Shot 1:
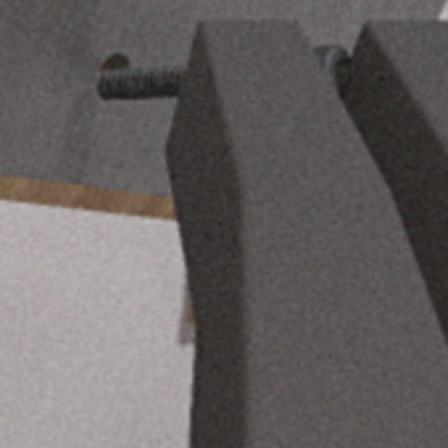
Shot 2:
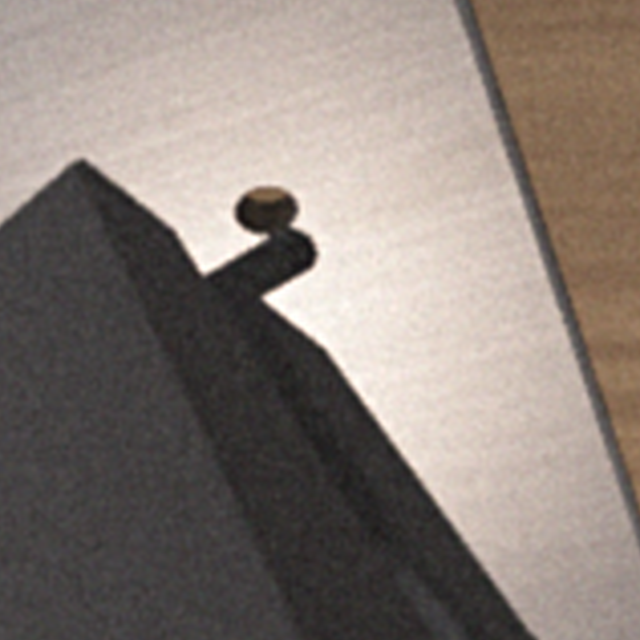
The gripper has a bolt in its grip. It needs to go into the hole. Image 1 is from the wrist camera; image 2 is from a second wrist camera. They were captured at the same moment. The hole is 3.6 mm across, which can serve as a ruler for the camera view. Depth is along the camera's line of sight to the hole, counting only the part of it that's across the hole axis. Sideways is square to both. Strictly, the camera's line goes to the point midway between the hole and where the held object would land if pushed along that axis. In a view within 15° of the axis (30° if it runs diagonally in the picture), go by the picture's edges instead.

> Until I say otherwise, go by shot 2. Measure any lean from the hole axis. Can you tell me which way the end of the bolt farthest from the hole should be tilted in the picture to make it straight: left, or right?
Right

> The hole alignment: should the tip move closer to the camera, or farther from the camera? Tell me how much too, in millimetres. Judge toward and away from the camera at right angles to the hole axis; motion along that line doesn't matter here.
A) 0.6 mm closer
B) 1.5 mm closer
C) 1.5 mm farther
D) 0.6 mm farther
B

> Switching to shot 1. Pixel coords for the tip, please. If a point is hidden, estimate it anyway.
(104, 85)

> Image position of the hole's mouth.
(114, 70)

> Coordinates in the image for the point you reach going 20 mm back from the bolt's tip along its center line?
(310, 74)

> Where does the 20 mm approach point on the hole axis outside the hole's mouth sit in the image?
(242, 159)

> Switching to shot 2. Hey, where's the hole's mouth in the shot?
(266, 211)

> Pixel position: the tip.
(296, 249)

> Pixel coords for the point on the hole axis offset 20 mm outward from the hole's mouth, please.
(253, 411)

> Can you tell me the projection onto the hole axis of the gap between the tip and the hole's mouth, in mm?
2.0 mm

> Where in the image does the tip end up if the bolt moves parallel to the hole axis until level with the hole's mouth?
(297, 231)

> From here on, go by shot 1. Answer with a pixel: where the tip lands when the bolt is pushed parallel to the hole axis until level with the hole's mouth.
(93, 77)
